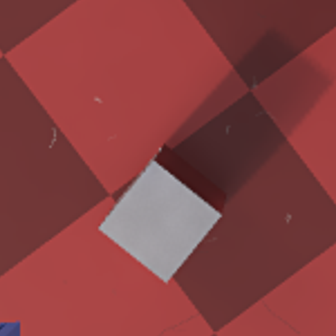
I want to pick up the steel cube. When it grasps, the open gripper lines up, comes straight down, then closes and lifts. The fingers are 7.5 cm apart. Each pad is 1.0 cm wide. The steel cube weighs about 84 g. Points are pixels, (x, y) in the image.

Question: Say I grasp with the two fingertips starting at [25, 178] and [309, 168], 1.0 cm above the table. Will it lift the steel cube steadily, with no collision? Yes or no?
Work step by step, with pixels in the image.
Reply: Way in: clear.
The fingers overlap it by 1.2 cm from their tips.
They meet a corner or a slope.
That's too steep for friction to hold.
Answer: No
